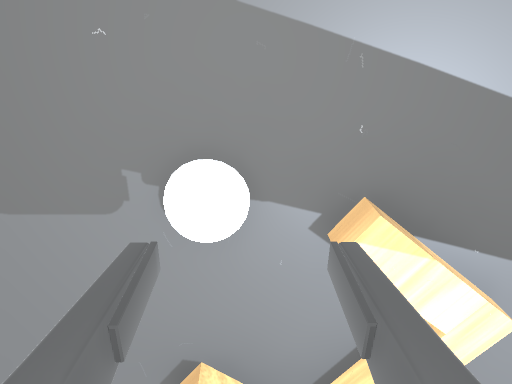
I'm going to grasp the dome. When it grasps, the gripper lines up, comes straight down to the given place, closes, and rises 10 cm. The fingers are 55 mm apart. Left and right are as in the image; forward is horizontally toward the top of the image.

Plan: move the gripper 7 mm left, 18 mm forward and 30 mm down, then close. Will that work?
No.

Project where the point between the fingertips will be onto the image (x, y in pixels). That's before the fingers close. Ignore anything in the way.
[226, 173]
